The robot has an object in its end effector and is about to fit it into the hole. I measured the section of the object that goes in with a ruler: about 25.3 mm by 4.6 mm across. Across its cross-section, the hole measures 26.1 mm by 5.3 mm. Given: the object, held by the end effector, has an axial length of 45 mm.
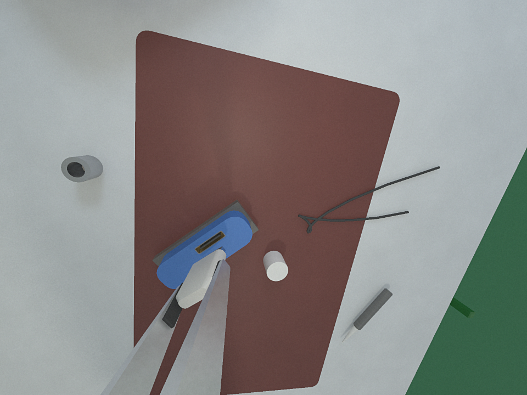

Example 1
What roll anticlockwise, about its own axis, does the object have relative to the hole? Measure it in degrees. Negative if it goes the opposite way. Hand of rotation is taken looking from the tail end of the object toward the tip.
+1
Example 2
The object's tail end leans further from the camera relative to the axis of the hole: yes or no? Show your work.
Tip at (211, 255)
30 mm back along its center line: (200, 281)
If it were straight, that would be at (208, 279)
The difference has a component of 2.6 px further from the camera
At about 1.31 px/mm, that's 2.6 / 1.31 = 2.0 mm
Its tail end leans asin(2.0 / 30) = 4° that way, so its tip points nearer to the camera
=> yes
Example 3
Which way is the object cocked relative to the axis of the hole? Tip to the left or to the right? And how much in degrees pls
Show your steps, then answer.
Tip at (211, 255)
30 mm back along its center line: (200, 281)
If it were straight, that would be at (208, 279)
The difference has a component of 7.6 px to the left
At about 1.55 px/mm, that's 7.6 / 1.55 = 4.9 mm
Its tail end leans asin(4.9 / 30) = 9° that way, so its tip points to the right
=> 9° right
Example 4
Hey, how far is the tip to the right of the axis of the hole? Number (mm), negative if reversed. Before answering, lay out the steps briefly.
Tip at (211, 255), hole at (210, 242)
Gap along the axis ≈ 8.3 mm
Pushed straight in, it lands at (212, 250)
Its miss has a component of 3.1 px to the right
Scale that way ≈ 1.23 px/mm
Offset = 3.1 / 1.23 = 2.5 mm
=> +2.5
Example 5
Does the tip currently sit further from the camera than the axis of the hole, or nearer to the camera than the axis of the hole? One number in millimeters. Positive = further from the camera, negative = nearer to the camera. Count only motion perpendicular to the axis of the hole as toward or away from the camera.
+7.2
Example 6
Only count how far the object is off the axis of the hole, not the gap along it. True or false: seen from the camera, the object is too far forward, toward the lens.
False
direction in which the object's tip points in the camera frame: [0.00, -0.30, 0.95]
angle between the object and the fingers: 0°
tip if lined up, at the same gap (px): (209, 247)
